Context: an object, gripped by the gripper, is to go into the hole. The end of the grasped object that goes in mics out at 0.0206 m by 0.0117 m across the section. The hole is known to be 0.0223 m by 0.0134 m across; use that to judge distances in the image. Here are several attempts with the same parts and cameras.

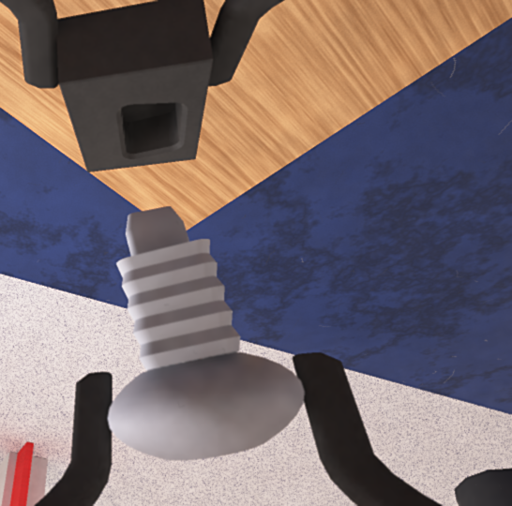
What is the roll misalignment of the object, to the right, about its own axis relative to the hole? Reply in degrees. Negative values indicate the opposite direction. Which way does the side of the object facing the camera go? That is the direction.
-2
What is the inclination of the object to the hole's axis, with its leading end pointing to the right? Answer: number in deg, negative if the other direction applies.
-9
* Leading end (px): (150, 221)
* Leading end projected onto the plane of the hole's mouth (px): (142, 130)

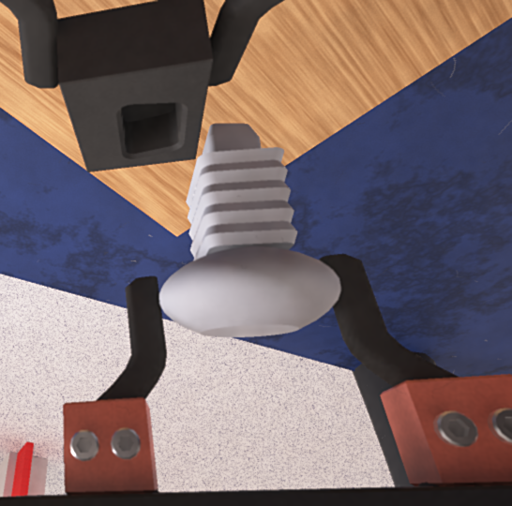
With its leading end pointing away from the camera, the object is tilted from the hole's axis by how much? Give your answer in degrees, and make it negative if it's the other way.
1
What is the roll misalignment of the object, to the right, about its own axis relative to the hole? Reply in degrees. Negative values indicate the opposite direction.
2
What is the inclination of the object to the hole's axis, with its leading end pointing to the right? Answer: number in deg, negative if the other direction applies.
2
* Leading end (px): (224, 140)
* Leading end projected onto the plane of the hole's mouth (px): (224, 139)
